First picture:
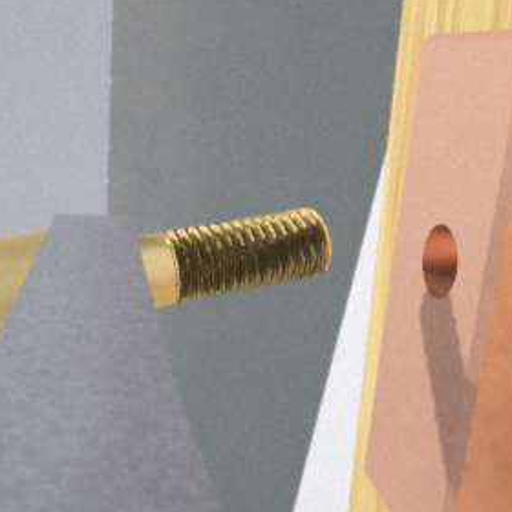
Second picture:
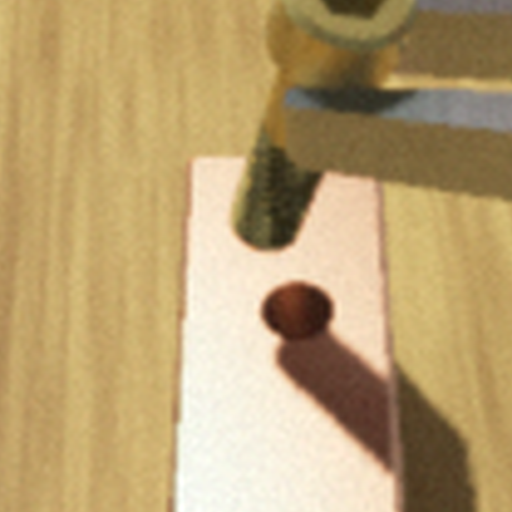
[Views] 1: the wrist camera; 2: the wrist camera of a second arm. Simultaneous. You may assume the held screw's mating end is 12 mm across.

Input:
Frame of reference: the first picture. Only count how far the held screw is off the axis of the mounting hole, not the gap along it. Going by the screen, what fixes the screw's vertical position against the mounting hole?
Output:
Bring it lower

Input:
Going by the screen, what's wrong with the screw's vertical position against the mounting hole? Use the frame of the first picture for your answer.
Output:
It's high

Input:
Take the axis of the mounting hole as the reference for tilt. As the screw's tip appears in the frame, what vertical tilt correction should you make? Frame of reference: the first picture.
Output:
Tip tilted down

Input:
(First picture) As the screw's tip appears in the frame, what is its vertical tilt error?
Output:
Tip tilted up

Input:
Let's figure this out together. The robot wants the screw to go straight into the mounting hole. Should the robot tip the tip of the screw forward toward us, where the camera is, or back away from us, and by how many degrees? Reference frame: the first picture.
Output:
Forward toward us, 12 degrees.

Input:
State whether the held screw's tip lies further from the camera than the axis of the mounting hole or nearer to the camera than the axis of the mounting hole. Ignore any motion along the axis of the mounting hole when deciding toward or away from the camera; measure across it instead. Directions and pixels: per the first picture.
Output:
further

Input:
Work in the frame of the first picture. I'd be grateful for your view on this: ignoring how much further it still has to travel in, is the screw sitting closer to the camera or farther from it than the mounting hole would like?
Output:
farther
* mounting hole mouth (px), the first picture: (439, 261)
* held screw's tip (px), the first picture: (313, 241)
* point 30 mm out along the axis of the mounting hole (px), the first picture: (258, 256)
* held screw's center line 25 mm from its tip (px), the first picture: (174, 267)
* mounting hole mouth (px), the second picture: (297, 310)
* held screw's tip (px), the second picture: (264, 223)
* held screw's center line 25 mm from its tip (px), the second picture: (299, 128)
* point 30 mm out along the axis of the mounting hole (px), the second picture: (291, 185)
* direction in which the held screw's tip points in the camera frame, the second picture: [-0.19, 0.62, 0.76]
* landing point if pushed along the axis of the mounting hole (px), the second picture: (269, 303)
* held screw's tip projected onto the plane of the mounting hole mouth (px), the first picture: (428, 245)

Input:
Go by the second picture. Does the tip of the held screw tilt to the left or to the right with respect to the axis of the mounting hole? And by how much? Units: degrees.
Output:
14° left

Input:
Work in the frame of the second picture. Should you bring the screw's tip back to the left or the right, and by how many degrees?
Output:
The right, 14°
